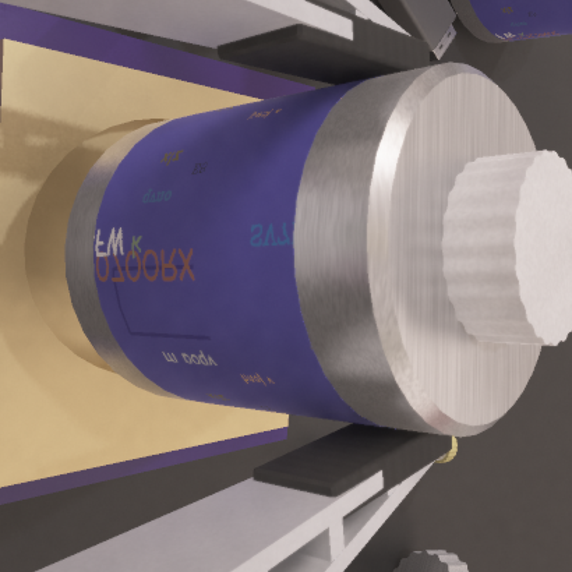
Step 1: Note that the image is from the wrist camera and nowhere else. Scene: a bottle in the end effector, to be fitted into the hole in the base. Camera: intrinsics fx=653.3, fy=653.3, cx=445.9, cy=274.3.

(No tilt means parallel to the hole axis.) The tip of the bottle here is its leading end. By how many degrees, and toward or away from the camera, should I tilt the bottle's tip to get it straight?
8 degrees, away from the camera.
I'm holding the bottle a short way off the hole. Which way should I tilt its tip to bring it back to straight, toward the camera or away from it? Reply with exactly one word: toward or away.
away
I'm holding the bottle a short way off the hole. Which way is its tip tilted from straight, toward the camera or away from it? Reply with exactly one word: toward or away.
toward
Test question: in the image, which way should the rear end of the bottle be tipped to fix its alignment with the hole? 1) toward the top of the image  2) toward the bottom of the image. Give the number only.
2
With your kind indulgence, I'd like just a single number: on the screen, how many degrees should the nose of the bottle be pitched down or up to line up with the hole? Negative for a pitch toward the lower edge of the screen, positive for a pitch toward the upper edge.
+10°
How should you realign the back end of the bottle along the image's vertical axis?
Tilt it down
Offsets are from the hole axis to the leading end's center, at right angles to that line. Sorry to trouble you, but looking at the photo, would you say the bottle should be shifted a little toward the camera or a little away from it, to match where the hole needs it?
away
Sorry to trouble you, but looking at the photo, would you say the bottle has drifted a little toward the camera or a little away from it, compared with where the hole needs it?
toward
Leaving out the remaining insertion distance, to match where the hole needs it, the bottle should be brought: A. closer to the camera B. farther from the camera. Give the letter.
B
